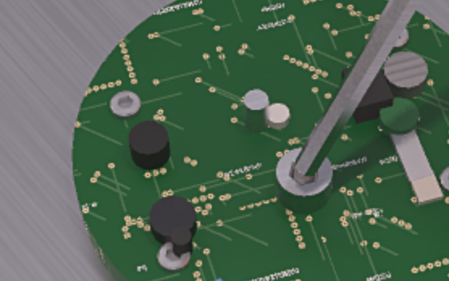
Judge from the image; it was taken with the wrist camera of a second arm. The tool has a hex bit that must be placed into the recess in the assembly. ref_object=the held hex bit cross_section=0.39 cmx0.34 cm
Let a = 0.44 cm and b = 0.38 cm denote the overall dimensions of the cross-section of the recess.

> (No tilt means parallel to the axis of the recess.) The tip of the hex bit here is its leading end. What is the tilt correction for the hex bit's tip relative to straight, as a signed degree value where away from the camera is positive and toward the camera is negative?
+16°

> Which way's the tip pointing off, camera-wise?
Toward the camera.
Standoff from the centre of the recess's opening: 5 mm
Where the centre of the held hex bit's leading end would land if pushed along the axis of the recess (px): (303, 187)

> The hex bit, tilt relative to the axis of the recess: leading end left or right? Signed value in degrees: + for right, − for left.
-23

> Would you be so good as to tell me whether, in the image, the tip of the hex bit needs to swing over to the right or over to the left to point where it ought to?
It needs to swing 23° over to the right.
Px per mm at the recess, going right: 6.3
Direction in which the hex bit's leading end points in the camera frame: [-0.40, 0.58, 0.71]
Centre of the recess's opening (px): (304, 171)
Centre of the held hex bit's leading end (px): (304, 168)

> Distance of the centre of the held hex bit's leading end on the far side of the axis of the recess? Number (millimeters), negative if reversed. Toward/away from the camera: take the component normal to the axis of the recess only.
-3
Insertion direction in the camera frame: [0.00, 0.41, 0.91]
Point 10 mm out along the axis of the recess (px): (305, 135)
